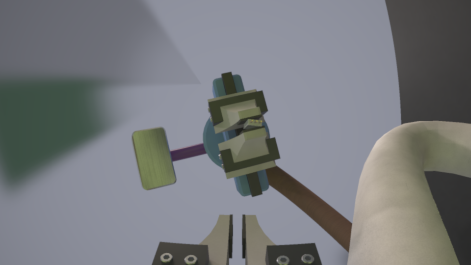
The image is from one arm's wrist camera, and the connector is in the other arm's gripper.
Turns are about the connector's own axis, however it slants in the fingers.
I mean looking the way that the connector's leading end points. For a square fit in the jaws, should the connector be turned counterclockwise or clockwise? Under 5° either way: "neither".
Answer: Clockwise

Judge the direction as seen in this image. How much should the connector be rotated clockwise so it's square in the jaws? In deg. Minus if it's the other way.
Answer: -18

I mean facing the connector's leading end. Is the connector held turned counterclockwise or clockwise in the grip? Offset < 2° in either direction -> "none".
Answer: Clockwise
